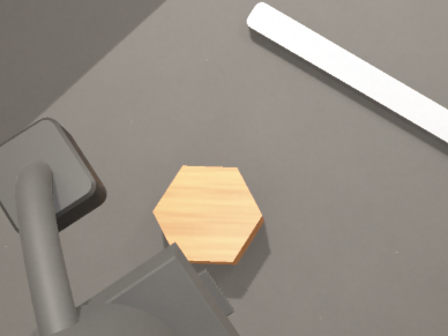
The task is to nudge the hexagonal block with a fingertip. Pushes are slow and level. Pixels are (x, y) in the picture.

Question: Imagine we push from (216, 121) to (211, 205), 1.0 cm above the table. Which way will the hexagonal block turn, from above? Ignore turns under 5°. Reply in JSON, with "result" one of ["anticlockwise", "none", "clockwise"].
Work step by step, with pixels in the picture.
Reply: In the picture, it goes mostly down.
The center of mass is at (210, 216).
The push's line passes through the center of mass.
Pushing down, through the center of mass, slides it with almost no turn.
Answer: {"result": "none"}
